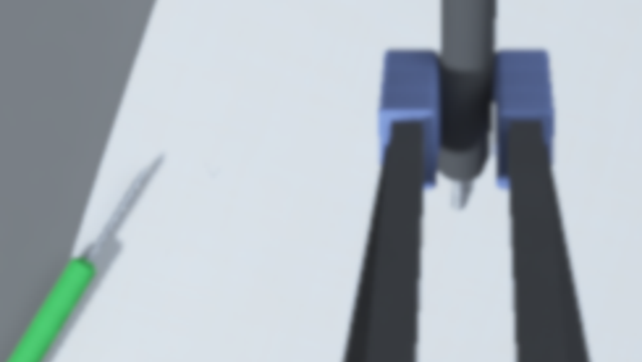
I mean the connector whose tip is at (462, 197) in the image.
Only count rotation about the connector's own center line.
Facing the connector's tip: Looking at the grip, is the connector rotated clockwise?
no
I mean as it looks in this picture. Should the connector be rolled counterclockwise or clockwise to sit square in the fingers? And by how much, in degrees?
15° counterclockwise
